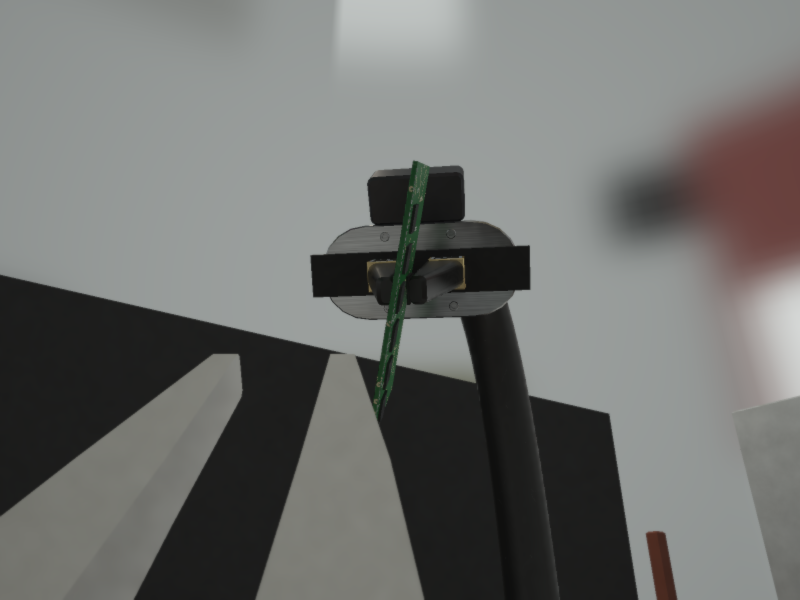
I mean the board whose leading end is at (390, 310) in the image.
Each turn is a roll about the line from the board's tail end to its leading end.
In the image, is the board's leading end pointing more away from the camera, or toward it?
toward
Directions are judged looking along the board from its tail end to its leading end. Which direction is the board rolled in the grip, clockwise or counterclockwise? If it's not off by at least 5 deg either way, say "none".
counterclockwise
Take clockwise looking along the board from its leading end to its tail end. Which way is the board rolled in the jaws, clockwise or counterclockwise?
clockwise
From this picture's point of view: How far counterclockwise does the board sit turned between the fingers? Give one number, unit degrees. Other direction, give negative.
-13
